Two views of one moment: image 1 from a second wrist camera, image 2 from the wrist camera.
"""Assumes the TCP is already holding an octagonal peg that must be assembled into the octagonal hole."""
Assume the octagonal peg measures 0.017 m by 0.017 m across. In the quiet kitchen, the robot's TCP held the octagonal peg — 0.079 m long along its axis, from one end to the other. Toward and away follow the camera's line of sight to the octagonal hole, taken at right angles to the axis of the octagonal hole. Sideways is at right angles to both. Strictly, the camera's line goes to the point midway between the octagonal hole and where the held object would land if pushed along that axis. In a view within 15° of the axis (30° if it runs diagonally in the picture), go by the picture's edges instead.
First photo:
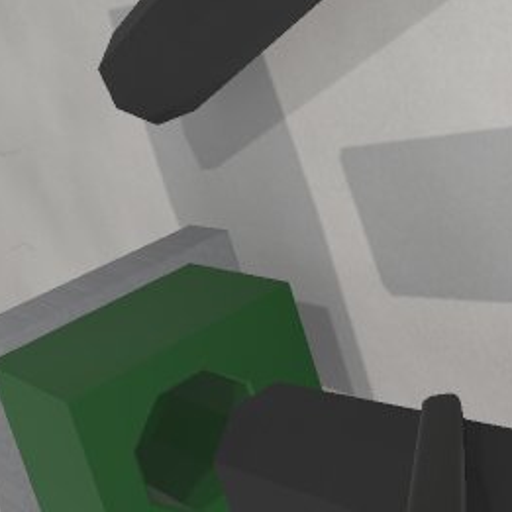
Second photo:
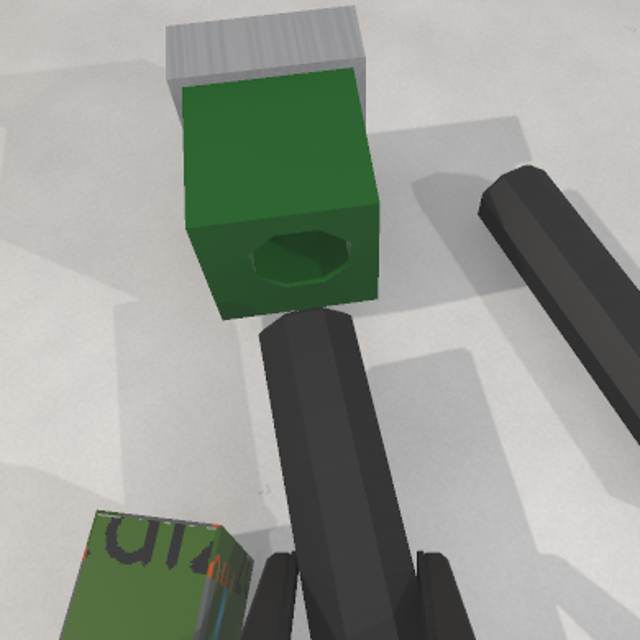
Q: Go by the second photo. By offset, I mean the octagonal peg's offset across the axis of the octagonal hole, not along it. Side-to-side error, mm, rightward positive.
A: -0.7 mm
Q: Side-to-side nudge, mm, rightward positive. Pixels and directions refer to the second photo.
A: 0.7 mm
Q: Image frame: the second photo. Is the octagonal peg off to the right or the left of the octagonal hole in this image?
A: The left
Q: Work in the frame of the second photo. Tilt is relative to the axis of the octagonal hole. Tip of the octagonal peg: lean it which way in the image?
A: Right
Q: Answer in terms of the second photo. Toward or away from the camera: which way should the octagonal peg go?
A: Toward the camera
